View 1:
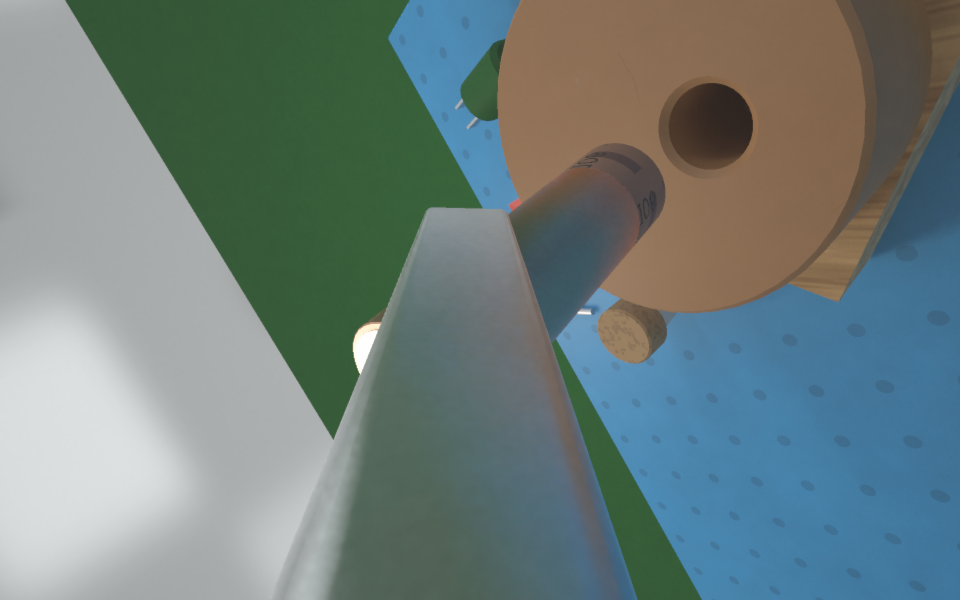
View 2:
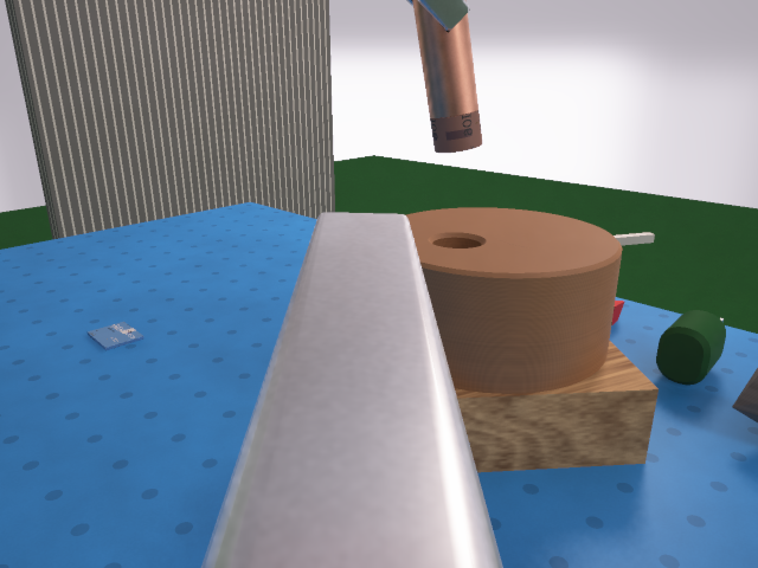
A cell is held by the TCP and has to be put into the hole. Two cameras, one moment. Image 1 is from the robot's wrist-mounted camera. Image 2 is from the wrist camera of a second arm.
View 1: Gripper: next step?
Tilt the cell's tail end 7° toward the top of the picture and 8° to the far side, pivoting on its leading end. Move the cell 2 mm toward the top of the picture and 1 mm to the near side. Then slide it straight in.
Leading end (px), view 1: (618, 189)
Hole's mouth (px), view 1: (704, 130)
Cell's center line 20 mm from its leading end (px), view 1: (577, 229)
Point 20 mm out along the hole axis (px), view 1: (665, 152)
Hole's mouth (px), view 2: (457, 240)
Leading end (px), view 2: (458, 148)
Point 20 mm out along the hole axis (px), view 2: (458, 196)
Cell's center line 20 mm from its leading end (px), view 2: (452, 101)
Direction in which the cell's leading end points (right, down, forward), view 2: [0.18, 0.92, 0.36]
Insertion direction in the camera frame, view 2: [0.00, 0.94, 0.35]
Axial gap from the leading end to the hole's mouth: 41 mm
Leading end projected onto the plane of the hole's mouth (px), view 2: (454, 239)
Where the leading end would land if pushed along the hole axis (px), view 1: (705, 137)
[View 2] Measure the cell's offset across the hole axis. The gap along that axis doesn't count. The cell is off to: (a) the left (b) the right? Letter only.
a
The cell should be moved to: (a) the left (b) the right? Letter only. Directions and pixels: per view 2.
b
